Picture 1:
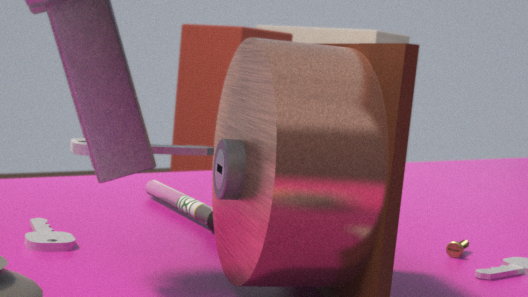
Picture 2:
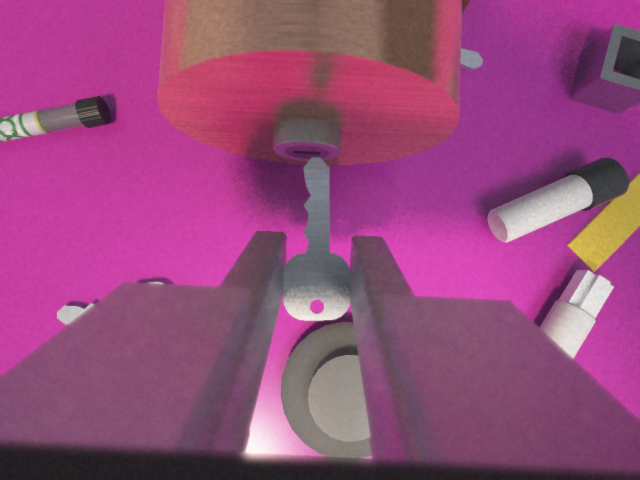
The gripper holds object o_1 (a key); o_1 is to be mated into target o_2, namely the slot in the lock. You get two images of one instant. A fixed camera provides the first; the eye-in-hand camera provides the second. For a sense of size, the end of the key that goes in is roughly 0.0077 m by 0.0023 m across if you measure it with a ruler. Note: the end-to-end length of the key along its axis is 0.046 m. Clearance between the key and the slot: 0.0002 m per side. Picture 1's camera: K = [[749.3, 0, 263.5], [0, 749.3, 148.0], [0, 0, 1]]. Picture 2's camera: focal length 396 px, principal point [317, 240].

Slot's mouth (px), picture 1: [219, 168]
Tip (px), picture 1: [212, 150]
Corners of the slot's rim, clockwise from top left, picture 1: [217, 163], [222, 166], [221, 174], [216, 170]
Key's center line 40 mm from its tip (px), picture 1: [91, 146]
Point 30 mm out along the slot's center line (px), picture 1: [131, 164]
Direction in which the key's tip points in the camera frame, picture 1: [0.94, 0.03, 0.33]
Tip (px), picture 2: [315, 158]
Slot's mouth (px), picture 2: [307, 152]
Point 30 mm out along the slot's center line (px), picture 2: [302, 250]
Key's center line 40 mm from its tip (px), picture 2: [316, 298]
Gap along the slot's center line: 4 mm
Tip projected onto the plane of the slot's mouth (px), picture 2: [316, 146]
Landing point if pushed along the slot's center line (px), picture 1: [223, 151]

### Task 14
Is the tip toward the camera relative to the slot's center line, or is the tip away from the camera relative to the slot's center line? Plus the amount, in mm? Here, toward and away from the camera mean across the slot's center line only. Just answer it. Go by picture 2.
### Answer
Toward, 6 mm

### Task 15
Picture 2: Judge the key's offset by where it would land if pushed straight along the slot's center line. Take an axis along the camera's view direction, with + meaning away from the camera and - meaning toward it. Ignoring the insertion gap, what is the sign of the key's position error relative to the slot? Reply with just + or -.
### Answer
-

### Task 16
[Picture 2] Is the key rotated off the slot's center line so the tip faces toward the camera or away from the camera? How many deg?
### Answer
Toward, 1°

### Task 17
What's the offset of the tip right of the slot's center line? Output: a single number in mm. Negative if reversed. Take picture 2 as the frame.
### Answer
3

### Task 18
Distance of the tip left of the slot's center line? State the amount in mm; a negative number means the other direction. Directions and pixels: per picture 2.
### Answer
-3
